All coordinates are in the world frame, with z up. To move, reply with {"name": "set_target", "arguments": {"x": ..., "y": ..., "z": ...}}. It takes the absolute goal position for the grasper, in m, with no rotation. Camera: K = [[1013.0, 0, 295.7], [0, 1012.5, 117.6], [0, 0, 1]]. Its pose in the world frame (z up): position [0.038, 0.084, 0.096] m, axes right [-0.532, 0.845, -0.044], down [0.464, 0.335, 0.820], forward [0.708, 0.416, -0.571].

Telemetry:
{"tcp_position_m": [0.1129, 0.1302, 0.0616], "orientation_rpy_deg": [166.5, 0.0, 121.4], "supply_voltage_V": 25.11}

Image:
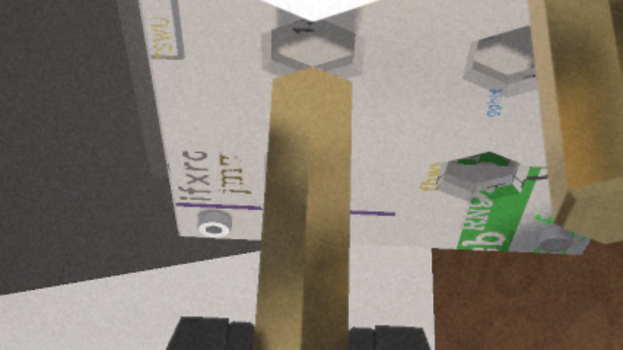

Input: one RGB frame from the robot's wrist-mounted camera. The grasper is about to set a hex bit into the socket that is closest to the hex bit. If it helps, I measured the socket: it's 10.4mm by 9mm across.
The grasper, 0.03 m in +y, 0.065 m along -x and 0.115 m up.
{"name": "set_target", "arguments": {"x": 0.0479, "y": 0.1602, "z": 0.1766}}
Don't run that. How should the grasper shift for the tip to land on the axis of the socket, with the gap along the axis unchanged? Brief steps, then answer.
Now at [0.1129, 0.1302, 0.0616]
Move by [-0.0001, -0.0002, 0.0000]
x: 0.1129 - 0.0001 = 0.1128
y: 0.1302 - 0.0002 = 0.1300
z: 0.0616 + 0.0000 = 0.0616
So: {"name": "set_target", "arguments": {"x": 0.1128, "y": 0.1300, "z": 0.0616}}
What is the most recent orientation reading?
[166.5, 0.0, 121.4]
